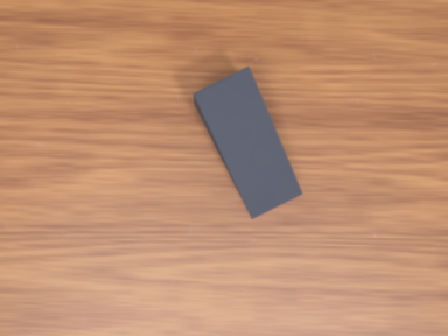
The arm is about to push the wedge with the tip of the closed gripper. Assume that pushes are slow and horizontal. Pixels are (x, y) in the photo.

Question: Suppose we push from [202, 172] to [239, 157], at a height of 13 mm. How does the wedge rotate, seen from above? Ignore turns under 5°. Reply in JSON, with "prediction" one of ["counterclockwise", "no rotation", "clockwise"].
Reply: {"prediction": "counterclockwise"}
